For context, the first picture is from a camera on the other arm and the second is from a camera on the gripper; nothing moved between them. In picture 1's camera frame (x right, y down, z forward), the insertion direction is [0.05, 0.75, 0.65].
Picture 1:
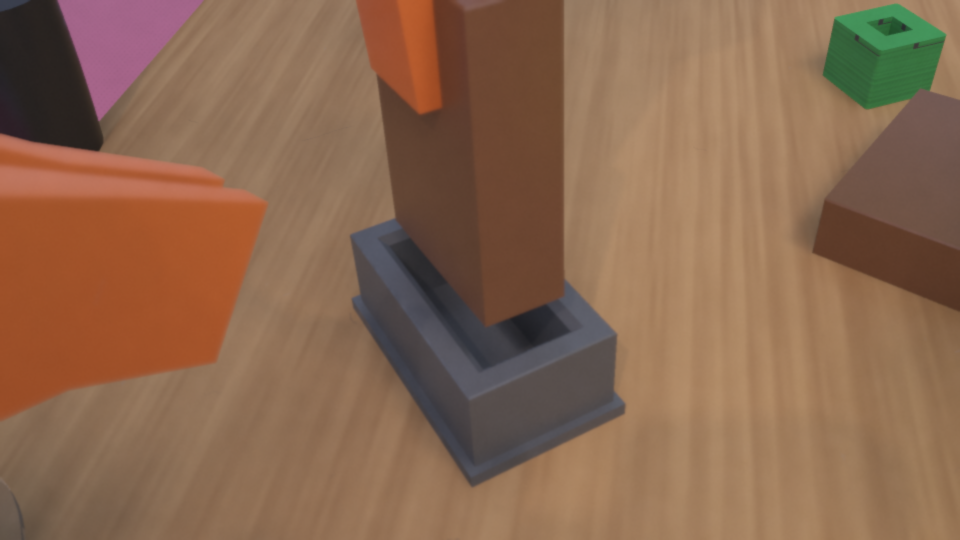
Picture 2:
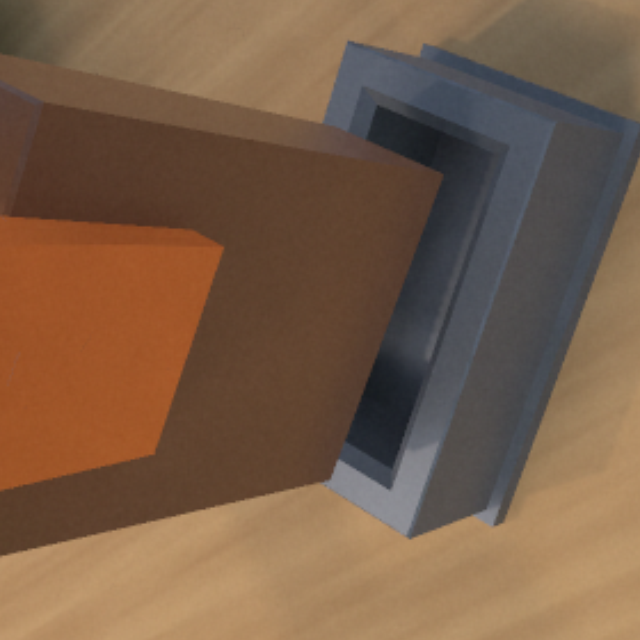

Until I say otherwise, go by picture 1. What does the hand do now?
Tilt the held workpiece's rear end 4 degrees closer to the camera, pivoting on its leading end. Shift the held workpiece 2 mm farther from the camera. Then push it straight in.

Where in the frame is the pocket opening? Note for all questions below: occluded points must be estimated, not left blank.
(474,279)

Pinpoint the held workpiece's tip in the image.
(475,257)

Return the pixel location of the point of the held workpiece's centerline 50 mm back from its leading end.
(459,46)

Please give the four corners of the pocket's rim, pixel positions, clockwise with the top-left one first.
(387,239), (467,209), (571,324), (482,363)

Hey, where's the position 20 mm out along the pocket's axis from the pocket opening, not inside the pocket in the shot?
(469,210)

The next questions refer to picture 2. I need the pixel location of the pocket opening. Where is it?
(376,288)

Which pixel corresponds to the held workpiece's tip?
(334,303)

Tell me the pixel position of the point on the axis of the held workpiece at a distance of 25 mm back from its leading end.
(214,304)

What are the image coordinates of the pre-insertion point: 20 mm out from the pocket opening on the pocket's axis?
(286,293)

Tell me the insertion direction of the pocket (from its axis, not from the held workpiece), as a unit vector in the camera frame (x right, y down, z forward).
[0.53, -0.04, 0.85]

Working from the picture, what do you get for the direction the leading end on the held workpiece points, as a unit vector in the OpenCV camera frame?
[0.49, 0.00, 0.87]

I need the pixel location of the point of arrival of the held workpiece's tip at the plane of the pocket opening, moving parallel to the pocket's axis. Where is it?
(370,300)

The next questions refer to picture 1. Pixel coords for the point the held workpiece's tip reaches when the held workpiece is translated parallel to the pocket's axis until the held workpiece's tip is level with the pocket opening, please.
(476,285)
